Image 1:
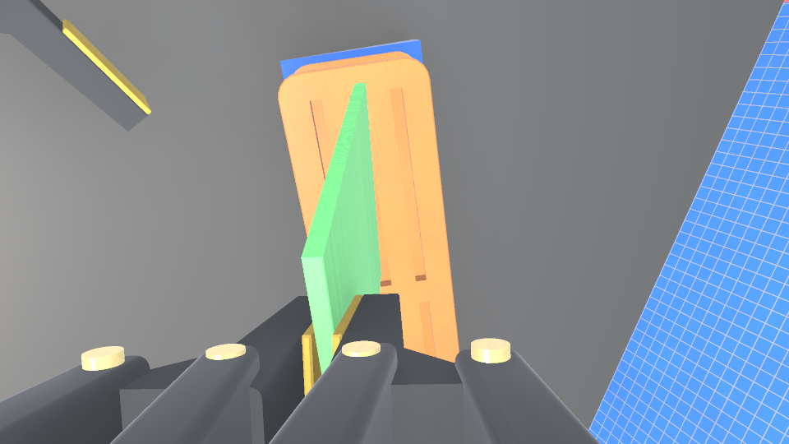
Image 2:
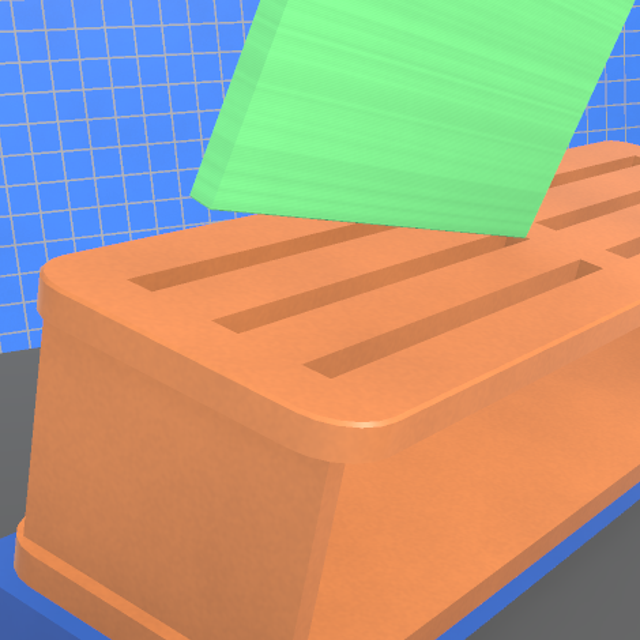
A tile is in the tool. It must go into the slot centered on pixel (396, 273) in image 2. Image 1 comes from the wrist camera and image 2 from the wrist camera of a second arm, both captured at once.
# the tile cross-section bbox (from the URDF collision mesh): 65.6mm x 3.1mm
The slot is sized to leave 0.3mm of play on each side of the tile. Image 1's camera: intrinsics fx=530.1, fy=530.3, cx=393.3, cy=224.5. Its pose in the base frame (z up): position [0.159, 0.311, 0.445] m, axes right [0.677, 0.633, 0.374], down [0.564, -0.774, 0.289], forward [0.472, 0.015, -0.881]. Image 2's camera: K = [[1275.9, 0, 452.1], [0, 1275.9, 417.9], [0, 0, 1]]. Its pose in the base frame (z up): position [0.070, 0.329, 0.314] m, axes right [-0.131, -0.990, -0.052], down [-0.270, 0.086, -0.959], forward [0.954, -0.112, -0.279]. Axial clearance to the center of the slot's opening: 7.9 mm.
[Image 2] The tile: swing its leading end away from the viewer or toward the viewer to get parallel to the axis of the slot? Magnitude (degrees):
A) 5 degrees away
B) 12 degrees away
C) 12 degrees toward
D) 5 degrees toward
A

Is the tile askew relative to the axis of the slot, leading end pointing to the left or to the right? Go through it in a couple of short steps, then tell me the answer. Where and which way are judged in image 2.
Leading end at (386,221)
20 mm back along its center line: (452,64)
If it were straight, that would be at (421,56)
The difference has a component of 32.3 px to the right
At about 8.7 px/mm, that's 32.3 / 8.7 = 3.7 mm
Its back end leans asin(3.7 / 20) = 11° that way, so its leading end points to the left
So: left

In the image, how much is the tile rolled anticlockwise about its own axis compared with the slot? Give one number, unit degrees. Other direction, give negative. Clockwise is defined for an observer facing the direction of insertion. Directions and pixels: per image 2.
-4

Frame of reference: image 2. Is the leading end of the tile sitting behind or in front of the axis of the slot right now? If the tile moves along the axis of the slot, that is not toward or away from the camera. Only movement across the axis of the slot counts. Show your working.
Image 2: leading end at (386,221), slot at (396,273)
Image 1: leading end at (369,188), slot at (372,196)
Let g be the gap along the axis, d the offset away from image 2's camera, and s the offset to the right in image 2
s ≈ -2.5 mm
In image 2 it looks 5.8 mm out along the axis: 0.94 g + 0.33 d = 5.8
In image 1 it looks -2.7 mm out along the axis: 0.31 g + 0.79 d + 0.53 s = -2.7
Solving: g = 7.9 mm, d = -4.8 mm
So: in front
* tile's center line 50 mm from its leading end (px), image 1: (355,288)
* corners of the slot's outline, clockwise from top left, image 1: (349,95), (362,93), (391,285), (380,286)
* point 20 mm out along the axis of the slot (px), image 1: (374,217)
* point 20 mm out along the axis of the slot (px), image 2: (429,119)
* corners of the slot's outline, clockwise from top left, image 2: (210,320), (508,230), (530,239), (238,333)
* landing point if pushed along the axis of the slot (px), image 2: (374,281)
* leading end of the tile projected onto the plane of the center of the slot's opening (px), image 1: (368,181)

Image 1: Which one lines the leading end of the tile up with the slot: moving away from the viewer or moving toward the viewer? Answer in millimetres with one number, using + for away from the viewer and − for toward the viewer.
5.4

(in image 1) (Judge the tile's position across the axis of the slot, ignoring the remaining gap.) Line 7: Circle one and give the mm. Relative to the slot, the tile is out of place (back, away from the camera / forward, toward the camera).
Forward, toward the camera, 5.4 mm
